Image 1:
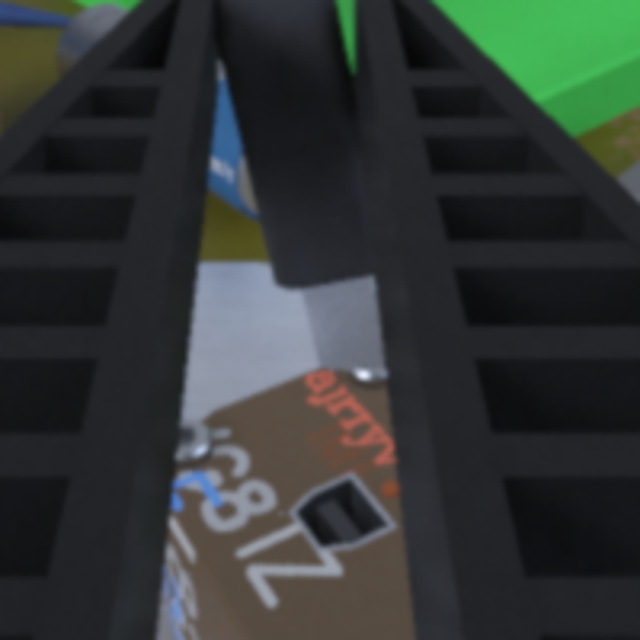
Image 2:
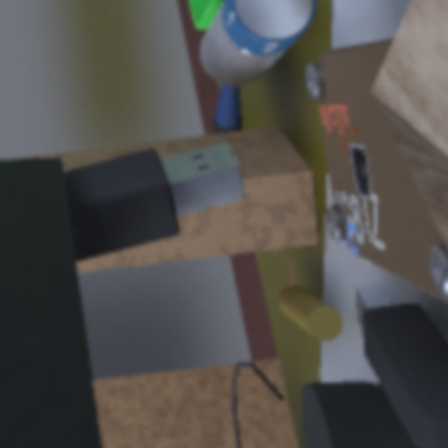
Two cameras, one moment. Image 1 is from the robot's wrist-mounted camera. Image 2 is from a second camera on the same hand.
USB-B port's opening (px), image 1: (338,515)
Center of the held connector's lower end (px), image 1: (352,345)
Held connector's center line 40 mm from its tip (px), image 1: (275,10)
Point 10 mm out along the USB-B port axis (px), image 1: (332,435)
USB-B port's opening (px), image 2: (361,171)
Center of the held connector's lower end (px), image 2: (237,171)
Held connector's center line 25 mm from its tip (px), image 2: (93,210)
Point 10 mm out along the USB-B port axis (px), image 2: (302,178)
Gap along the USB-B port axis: 20.9 mm
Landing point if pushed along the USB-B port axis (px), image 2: (361,156)
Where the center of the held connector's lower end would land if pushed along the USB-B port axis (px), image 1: (365,514)

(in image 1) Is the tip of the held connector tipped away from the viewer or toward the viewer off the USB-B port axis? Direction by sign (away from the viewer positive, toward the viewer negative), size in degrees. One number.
3

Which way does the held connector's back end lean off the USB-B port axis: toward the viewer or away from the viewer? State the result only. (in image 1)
Toward

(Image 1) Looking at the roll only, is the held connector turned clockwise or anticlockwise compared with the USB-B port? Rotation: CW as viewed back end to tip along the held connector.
Clockwise

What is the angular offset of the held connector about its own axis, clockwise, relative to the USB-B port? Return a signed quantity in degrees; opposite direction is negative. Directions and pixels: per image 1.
27

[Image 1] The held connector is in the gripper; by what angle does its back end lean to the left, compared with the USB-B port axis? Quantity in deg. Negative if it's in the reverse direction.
7

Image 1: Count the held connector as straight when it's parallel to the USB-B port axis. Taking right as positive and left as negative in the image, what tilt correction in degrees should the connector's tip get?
-7°

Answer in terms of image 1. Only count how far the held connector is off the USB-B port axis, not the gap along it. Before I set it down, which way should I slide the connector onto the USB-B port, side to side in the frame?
Left

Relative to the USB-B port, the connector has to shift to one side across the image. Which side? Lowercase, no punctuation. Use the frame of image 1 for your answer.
left

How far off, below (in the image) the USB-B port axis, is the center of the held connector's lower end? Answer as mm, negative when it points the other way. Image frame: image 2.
-2.4

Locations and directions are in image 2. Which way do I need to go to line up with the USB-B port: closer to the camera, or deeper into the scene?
Deeper into the scene.
